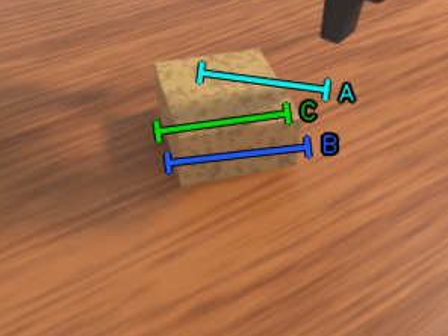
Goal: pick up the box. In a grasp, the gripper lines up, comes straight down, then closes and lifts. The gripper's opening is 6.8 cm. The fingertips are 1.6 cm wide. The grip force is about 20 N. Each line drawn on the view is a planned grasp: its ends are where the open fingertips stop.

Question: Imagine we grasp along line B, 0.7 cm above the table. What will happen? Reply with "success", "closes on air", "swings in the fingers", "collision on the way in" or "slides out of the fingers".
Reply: success
